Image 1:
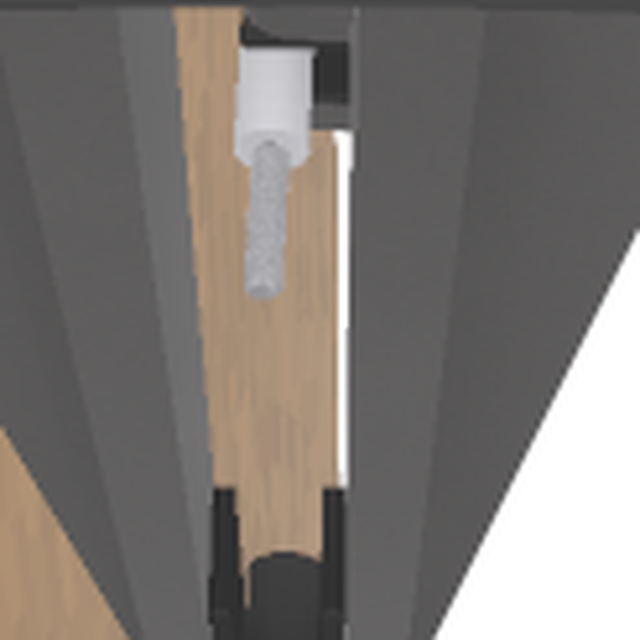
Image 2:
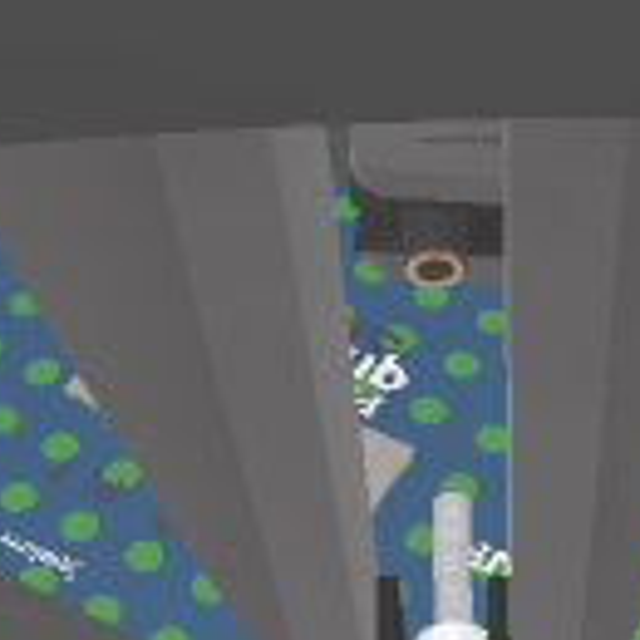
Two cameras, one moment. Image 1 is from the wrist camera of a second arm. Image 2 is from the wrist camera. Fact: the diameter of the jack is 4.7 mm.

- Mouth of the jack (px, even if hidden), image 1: [286, 565]
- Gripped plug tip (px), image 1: [262, 293]
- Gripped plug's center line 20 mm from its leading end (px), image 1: [271, 135]
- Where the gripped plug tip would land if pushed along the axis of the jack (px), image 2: [448, 283]
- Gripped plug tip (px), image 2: [451, 497]
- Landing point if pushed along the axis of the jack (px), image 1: [256, 559]
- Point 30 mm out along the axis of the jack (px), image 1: [290, 299]
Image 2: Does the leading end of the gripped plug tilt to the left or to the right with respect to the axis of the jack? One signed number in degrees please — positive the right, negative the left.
0
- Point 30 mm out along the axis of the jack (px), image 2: [437, 486]
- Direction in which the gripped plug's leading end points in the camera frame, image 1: [-0.02, 0.94, -0.33]
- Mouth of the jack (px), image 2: [435, 269]
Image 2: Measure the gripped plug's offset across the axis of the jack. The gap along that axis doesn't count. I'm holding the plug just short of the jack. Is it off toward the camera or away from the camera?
It's off away from the camera.
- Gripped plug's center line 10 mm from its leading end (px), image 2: [452, 575]
